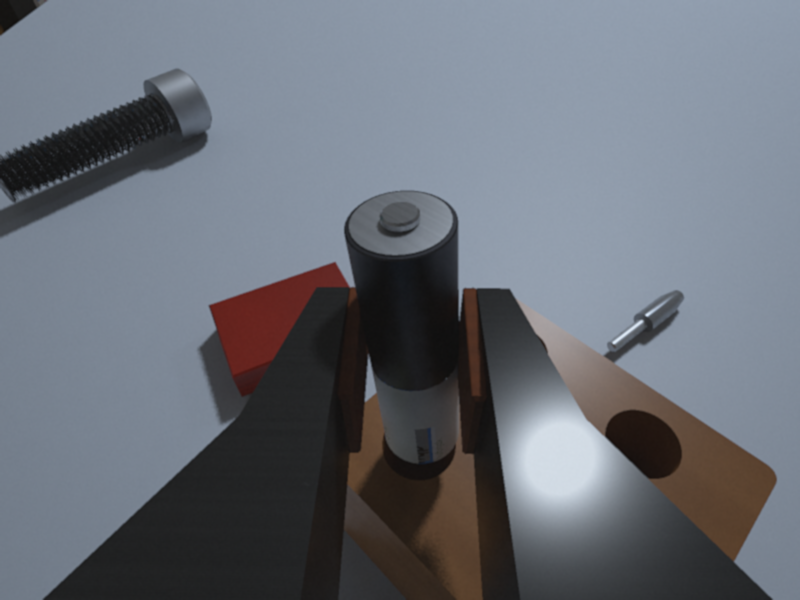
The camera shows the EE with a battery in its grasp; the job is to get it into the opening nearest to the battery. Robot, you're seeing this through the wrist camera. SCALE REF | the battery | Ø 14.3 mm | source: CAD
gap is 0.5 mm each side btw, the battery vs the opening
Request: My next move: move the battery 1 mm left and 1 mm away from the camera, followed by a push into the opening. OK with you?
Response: No. Tilt the battery's upper end 4° right and 4° towards the camera, pivoting on its tip. Then make that move, and push it straight in.
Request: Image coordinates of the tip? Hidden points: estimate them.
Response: [421, 430]
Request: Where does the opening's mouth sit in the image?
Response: [418, 444]
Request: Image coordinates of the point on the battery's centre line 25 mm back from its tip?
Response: [413, 348]
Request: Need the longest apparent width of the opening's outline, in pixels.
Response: 74
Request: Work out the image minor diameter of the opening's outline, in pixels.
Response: 69
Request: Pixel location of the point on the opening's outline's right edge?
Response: [455, 446]
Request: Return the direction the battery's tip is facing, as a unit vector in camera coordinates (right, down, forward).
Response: [0.07, 0.69, 0.72]
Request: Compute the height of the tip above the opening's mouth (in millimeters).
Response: 8
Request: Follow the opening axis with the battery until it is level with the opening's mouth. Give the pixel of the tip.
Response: [421, 447]
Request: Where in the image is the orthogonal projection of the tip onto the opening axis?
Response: [419, 426]
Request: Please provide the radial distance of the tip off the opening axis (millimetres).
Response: 1
